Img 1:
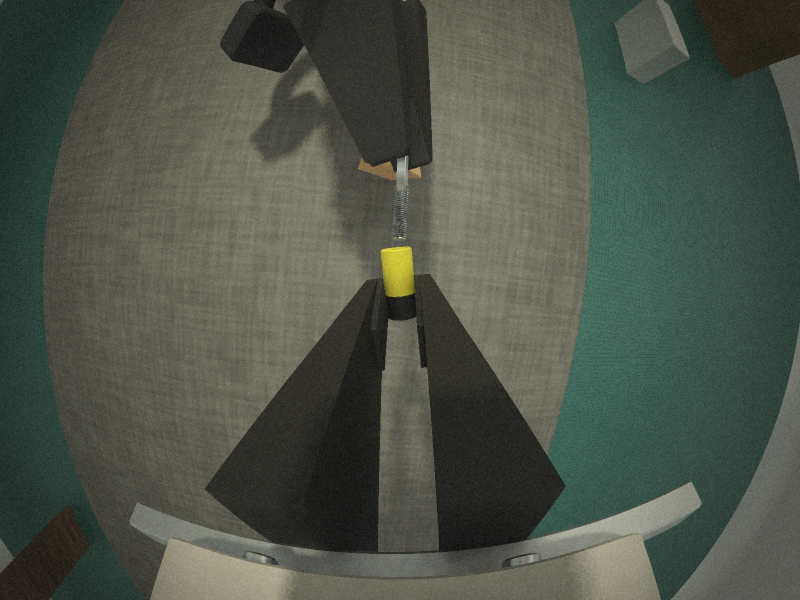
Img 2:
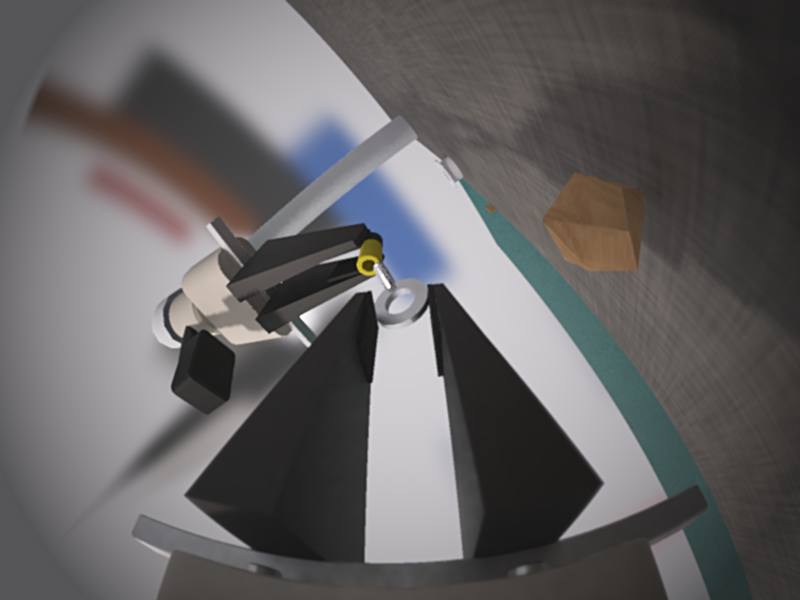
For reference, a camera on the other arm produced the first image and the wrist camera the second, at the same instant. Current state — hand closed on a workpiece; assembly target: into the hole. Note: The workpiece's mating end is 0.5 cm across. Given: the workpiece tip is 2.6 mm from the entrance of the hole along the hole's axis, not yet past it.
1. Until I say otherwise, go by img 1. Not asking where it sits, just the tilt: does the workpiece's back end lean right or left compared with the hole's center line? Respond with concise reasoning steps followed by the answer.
Tip at [399, 239]
30 mm back along its center line: [403, 163]
If it were straight, that would be at [390, 156]
The difference has a component of 12.8 px right
At about 2.76 px/mm, that's 12.8 / 2.76 = 4.6 mm
Its back end leans asin(4.6 / 30) = 9° that way, so its tip points left
Answer: right

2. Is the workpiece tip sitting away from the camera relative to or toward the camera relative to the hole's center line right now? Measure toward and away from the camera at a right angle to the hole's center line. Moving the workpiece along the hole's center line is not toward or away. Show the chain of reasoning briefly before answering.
Img 1: tip at [399, 239], hole at [395, 248]
Img 2: tip at [379, 266], hole at [369, 265]
Let g be the gap along the axis, d the offset away from img 1's camera, and s the offset to the right in img 1
s ≈ 1.4 mm
In img 1 it looks 2.9 mm out along the axis: 1.0 g + 0.08 d = 2.9
In img 2 it looks 4.2 mm across the axis (right is positive): 0.76 d + 0.65 s = 4.2
Solving: g = 2.6 mm, d = 4.3 mm
Answer: away

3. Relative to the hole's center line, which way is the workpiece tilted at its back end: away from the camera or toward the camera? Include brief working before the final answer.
If it were straight, the workpiece would be seen about 87° from end-on
It's seen about 104° from end-on
Its back end leans 104 - 87 = 17° away from the camera, so its tip points toward the camera
Answer: away
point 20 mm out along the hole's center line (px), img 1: [389, 190]
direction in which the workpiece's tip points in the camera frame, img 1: [-0.05, 1.00, -0.05]
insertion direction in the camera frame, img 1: [0.10, 0.96, 0.24]
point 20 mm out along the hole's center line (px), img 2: [365, 292]
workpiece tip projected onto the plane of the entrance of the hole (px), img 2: [379, 263]
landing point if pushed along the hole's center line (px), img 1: [399, 247]
